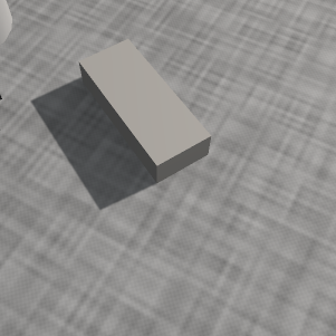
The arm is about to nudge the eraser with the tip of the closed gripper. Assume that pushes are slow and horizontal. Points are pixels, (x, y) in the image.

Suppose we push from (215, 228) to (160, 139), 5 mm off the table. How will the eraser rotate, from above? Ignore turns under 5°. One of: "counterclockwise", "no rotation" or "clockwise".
no rotation
